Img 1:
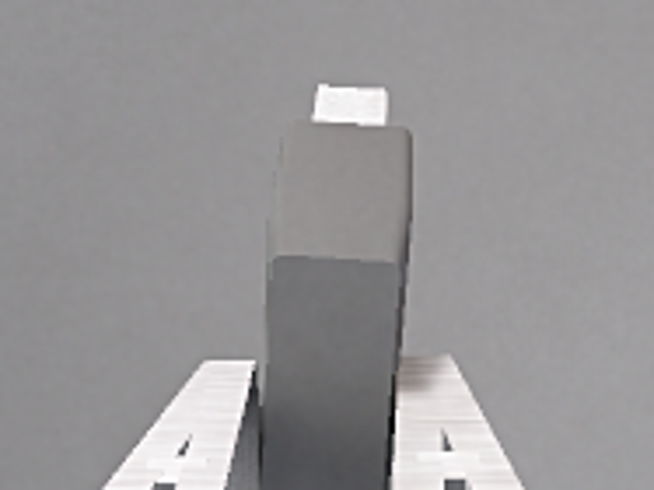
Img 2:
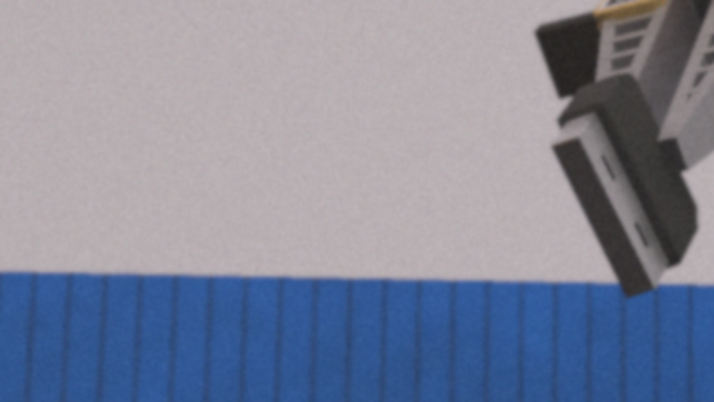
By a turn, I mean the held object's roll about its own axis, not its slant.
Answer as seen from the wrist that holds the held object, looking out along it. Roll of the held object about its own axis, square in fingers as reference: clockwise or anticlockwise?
Clockwise
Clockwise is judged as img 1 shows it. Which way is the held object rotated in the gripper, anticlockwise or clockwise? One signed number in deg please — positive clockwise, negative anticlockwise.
6
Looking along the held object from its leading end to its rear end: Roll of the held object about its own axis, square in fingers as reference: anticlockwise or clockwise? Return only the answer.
Anticlockwise
